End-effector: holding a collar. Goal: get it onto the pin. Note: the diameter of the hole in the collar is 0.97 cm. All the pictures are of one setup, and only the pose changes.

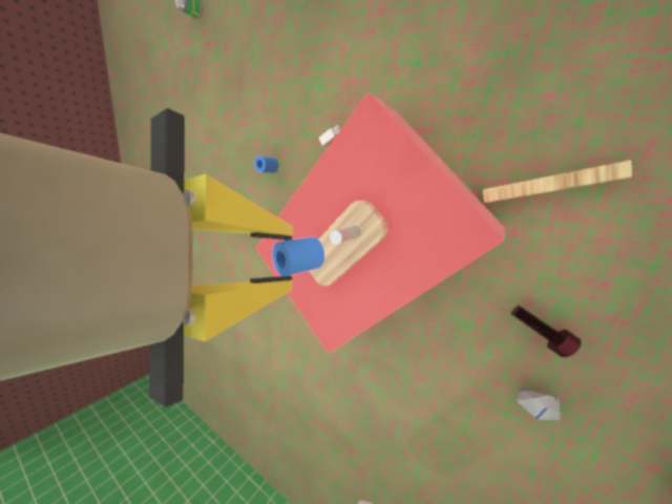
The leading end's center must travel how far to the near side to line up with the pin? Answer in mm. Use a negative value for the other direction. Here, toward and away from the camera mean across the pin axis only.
-4.7

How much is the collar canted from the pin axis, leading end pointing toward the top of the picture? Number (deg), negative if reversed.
-5.2
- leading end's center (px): (314, 252)
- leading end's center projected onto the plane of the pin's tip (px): (343, 243)

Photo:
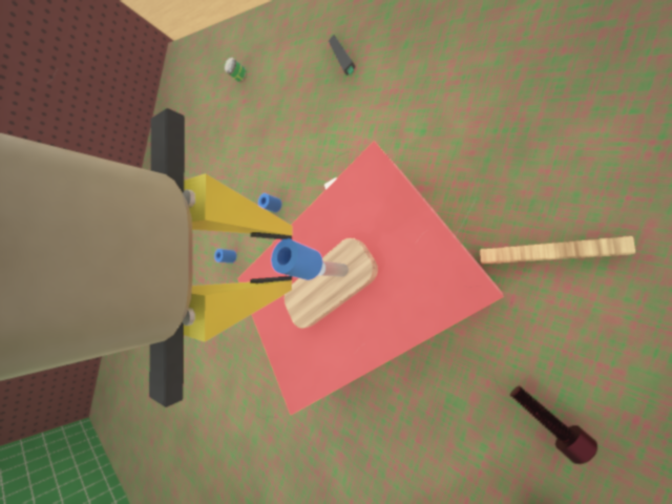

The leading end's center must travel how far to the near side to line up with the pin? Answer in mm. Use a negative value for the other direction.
-1.5

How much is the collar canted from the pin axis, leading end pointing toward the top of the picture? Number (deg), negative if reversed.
-8.3
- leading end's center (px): (309, 264)
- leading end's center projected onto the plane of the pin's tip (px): (321, 265)

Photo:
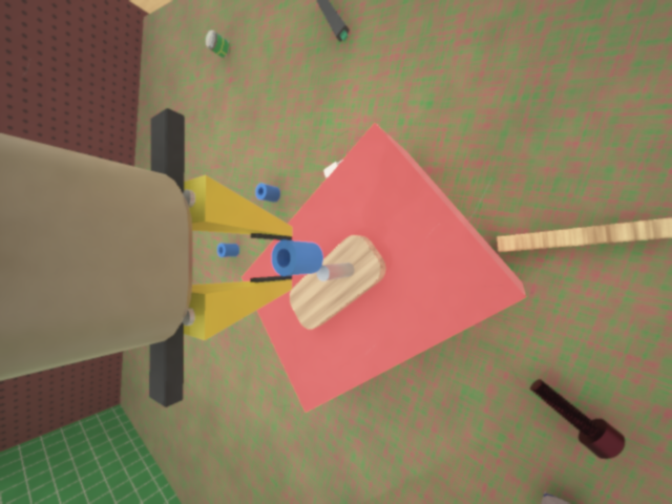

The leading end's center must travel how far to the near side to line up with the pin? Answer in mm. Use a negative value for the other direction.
5.2

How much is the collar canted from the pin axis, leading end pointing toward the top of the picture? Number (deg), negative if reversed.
-2.0
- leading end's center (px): (311, 257)
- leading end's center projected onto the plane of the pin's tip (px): (314, 257)

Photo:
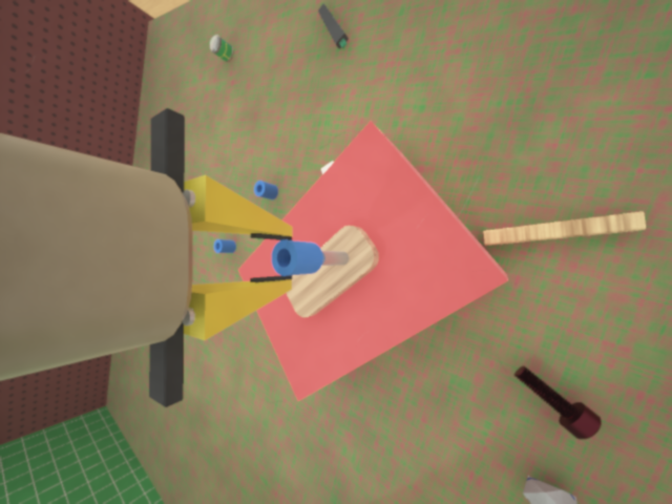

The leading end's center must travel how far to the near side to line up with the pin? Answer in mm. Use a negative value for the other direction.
0.1

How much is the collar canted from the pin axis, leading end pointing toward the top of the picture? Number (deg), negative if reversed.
0.0
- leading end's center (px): (310, 258)
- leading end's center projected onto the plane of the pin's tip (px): (318, 258)

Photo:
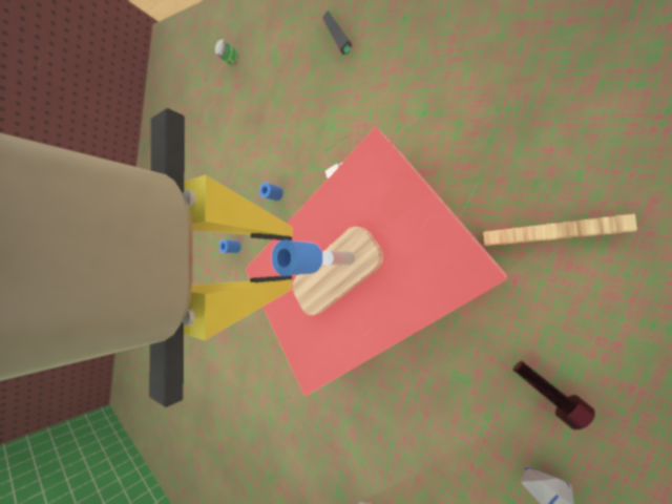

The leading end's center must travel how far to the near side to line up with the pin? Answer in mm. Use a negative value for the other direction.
0.0

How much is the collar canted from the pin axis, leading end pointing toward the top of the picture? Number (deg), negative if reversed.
0.0
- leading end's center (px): (310, 258)
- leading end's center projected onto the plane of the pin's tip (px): (327, 258)

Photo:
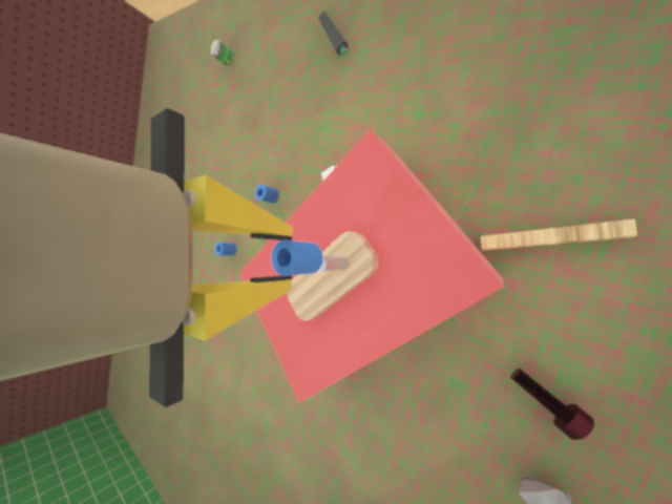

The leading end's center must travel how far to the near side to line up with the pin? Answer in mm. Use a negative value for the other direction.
-1.6

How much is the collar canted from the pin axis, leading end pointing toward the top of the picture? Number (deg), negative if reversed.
0.0
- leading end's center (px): (310, 258)
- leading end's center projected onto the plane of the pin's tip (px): (322, 258)

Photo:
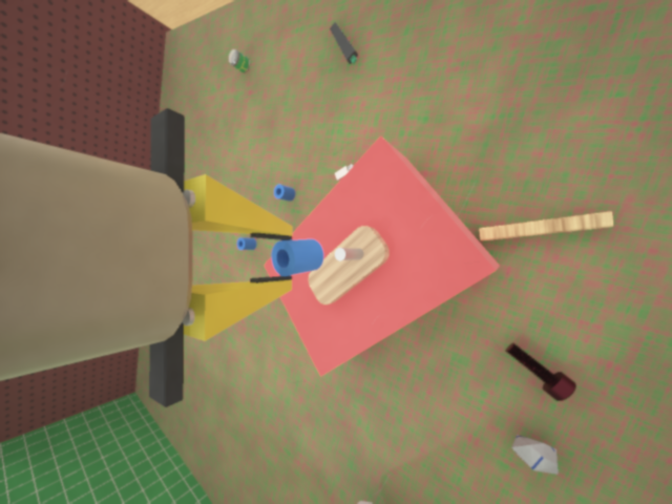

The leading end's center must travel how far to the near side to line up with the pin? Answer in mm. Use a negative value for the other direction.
-9.1

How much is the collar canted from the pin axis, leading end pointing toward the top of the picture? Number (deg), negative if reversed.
4.4
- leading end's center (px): (312, 254)
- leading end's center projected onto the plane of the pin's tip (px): (350, 253)
